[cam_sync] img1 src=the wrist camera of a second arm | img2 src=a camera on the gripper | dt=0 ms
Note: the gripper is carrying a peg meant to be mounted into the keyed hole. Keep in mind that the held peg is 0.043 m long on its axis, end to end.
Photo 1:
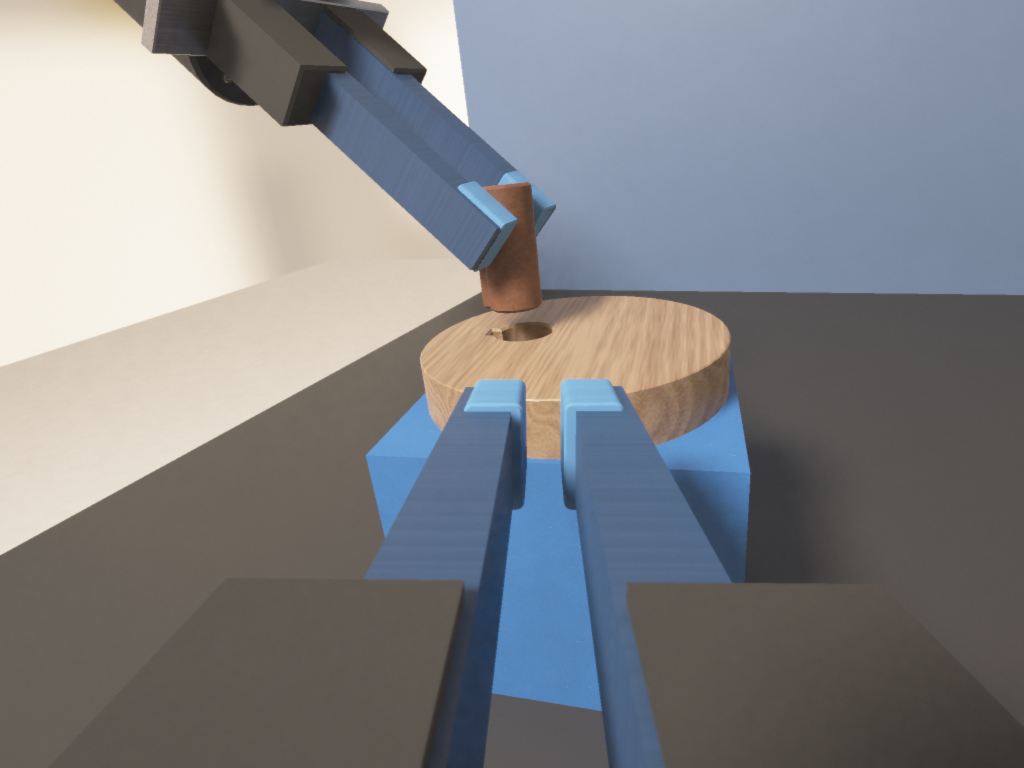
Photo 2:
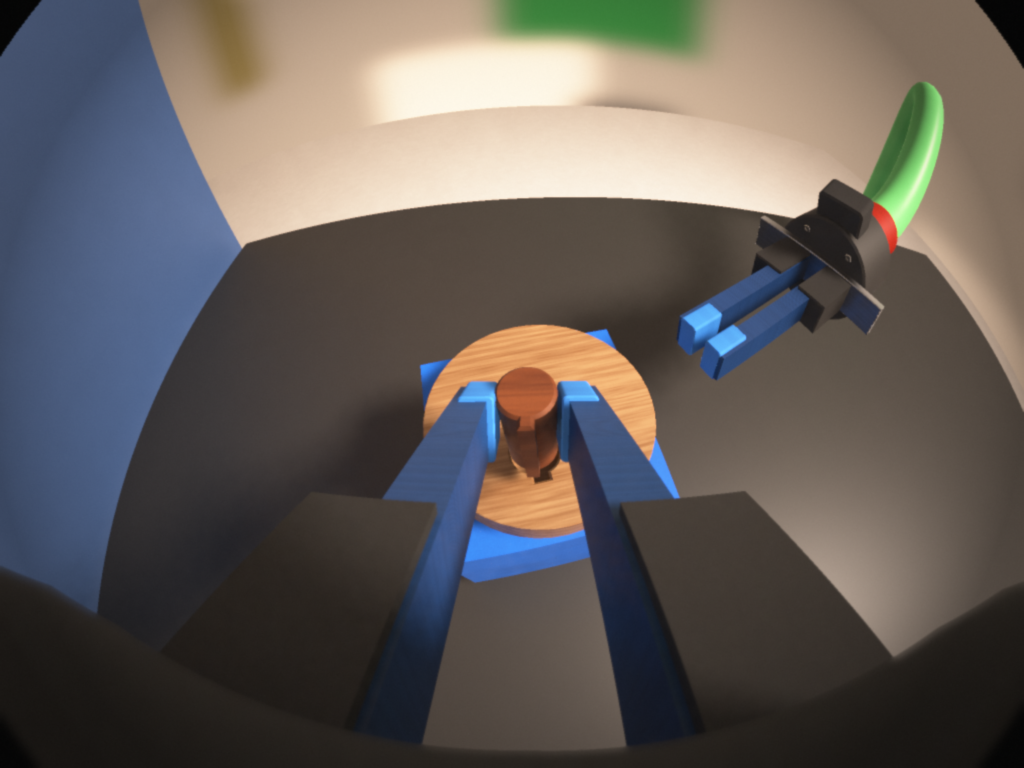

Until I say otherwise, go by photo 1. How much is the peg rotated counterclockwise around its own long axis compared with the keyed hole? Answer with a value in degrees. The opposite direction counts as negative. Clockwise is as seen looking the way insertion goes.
-13
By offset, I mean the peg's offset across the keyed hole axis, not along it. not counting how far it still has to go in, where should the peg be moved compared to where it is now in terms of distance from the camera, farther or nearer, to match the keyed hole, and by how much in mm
nearer, 1.8 mm
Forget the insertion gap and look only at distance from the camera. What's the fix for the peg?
Move it toward the camera.
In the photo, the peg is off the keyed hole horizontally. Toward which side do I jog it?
The right side
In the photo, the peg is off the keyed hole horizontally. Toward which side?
The left side
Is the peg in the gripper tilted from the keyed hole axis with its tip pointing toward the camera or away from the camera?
Toward
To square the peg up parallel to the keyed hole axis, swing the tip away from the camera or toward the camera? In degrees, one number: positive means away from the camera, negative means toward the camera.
3
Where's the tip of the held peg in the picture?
(516, 307)
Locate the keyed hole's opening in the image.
(524, 331)
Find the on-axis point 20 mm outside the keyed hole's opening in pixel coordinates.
(518, 278)
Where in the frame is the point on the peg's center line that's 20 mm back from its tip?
(510, 253)
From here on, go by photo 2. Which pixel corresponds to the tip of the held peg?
(533, 448)
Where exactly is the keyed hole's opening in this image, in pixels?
(534, 451)
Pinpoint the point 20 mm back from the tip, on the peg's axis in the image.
(530, 425)
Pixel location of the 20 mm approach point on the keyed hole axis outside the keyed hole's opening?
(535, 429)
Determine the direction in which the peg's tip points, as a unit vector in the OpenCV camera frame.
[0.12, 0.54, 0.83]
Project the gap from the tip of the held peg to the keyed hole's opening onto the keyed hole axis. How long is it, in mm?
8.8 mm
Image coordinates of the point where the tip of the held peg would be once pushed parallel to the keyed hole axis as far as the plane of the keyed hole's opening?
(533, 456)
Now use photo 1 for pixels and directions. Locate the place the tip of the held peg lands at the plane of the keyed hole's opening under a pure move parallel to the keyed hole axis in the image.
(519, 330)
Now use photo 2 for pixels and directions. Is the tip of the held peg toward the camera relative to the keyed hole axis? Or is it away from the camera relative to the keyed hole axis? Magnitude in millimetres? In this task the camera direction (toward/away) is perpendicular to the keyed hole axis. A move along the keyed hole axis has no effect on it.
Toward, 2.6 mm
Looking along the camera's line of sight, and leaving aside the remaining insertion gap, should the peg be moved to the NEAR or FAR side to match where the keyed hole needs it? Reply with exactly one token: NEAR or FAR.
FAR
